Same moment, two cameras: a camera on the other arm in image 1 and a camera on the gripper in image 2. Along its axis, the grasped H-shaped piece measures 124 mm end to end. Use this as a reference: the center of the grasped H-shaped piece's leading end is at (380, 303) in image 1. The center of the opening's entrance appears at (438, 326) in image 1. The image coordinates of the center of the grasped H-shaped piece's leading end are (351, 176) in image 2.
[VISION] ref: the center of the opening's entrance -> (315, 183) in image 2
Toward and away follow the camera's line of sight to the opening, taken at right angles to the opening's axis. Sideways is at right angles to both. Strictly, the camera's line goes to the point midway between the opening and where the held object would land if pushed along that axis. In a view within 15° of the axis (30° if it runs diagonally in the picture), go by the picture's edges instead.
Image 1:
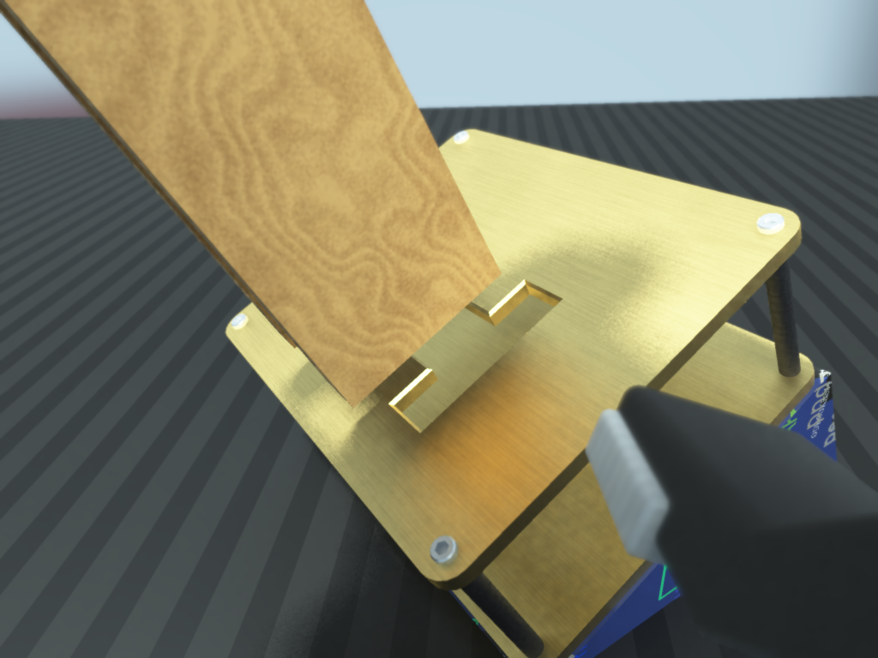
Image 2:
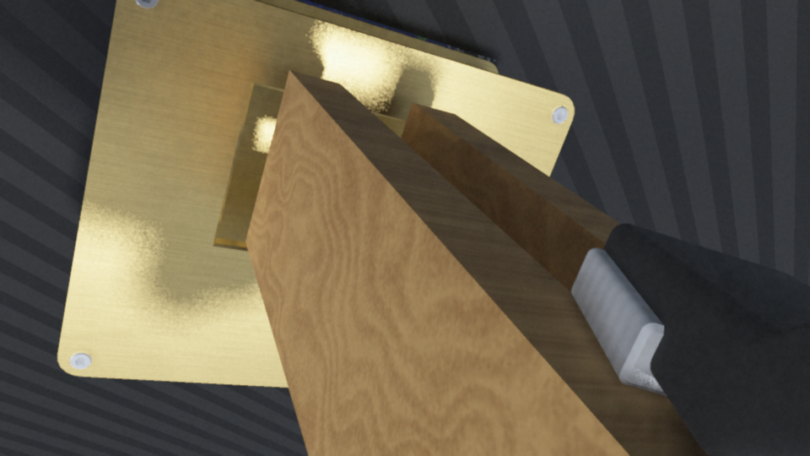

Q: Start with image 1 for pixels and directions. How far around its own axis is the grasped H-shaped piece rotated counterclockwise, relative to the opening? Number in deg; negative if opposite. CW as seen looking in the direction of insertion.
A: 0

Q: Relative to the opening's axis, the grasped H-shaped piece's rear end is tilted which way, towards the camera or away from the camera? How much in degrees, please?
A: 0°
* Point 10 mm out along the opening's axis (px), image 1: (420, 297)
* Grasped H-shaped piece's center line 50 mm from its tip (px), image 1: (251, 117)
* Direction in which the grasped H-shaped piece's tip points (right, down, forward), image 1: [0.41, 0.65, 0.63]
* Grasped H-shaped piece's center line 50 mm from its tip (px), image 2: (426, 275)
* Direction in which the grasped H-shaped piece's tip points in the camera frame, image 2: [-0.33, -0.41, 0.85]
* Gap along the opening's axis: 13.3 mm
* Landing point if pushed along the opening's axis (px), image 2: (338, 159)
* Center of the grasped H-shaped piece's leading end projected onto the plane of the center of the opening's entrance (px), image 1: (406, 341)
